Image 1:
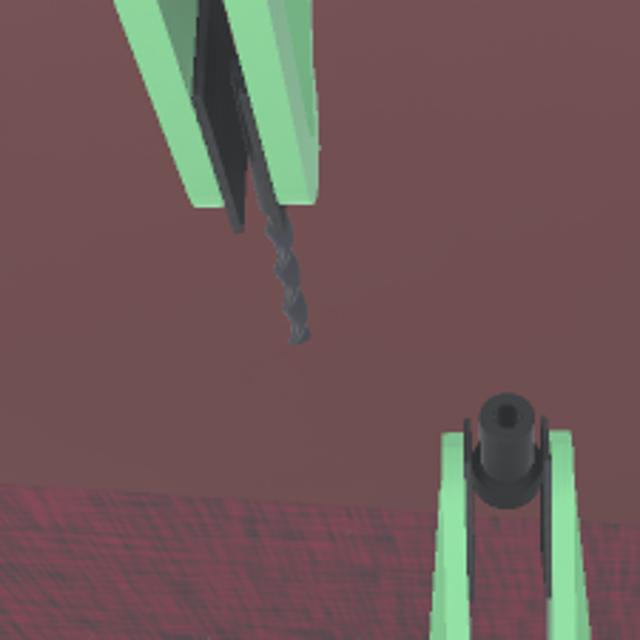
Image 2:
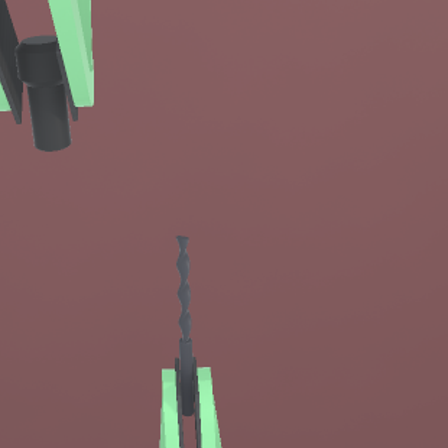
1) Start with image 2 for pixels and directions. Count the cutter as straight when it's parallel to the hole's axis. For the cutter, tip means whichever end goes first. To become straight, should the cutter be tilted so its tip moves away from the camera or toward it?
It should be tilted so its tip moves away from the camera.

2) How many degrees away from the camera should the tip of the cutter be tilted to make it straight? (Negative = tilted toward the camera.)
2°

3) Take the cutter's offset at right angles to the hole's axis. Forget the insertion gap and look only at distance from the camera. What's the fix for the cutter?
Move it away from the camera.

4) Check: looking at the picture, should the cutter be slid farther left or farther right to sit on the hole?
Farther left
